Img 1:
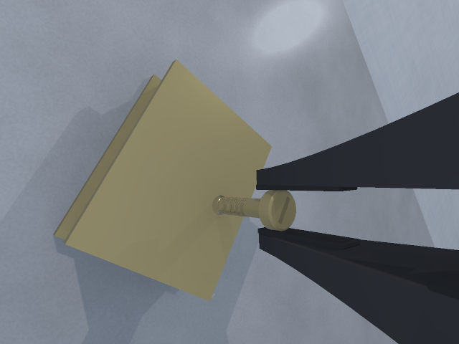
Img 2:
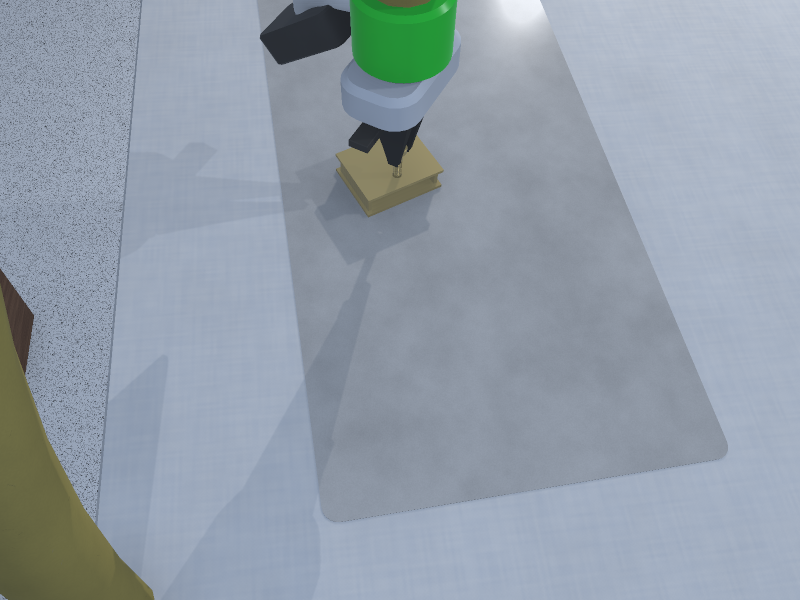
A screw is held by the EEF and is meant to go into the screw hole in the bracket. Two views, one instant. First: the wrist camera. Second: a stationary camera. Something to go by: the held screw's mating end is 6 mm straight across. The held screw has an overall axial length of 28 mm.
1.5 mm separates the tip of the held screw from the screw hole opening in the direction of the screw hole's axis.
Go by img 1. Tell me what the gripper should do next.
It's lined up and straight, so slide it straight in.
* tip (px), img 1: (222, 205)
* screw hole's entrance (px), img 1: (220, 205)
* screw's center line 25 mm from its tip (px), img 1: (277, 209)
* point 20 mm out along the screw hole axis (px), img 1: (260, 208)
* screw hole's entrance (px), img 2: (397, 174)
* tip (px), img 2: (397, 173)
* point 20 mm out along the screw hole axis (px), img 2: (398, 155)
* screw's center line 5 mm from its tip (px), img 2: (397, 168)
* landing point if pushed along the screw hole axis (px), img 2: (397, 174)
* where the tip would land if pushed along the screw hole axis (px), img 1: (220, 205)
